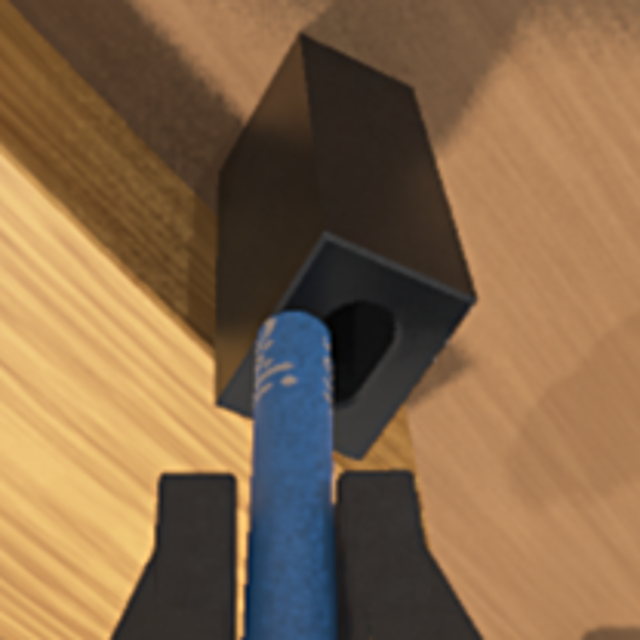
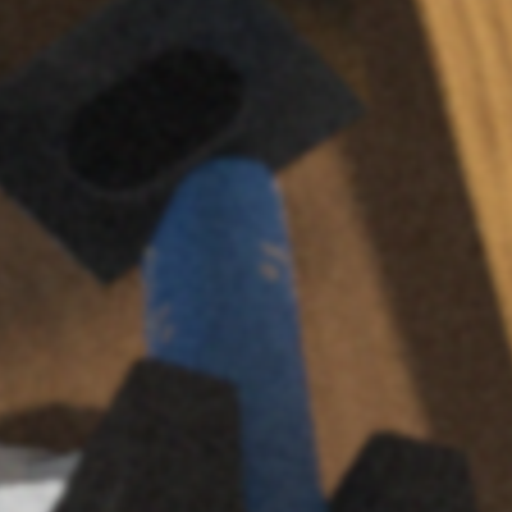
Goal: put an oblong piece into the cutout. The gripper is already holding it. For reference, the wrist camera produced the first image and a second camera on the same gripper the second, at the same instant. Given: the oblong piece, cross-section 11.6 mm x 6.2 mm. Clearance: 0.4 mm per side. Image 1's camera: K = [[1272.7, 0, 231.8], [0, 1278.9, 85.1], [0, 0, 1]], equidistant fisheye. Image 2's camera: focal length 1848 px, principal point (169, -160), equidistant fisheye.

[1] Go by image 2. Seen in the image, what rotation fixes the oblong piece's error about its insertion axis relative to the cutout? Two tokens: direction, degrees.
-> clockwise 27
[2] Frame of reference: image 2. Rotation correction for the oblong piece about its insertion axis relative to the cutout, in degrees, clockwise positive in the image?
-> +27
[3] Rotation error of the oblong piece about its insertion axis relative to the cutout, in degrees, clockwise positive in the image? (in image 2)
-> -27
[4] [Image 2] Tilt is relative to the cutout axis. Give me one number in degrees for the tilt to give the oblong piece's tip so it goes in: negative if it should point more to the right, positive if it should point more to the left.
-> -2°
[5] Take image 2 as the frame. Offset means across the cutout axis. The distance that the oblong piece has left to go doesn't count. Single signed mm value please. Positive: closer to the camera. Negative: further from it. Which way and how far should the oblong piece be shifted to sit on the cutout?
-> 5
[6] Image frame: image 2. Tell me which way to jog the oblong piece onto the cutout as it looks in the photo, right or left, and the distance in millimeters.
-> Left, 3 millimeters
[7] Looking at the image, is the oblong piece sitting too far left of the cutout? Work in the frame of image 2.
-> No
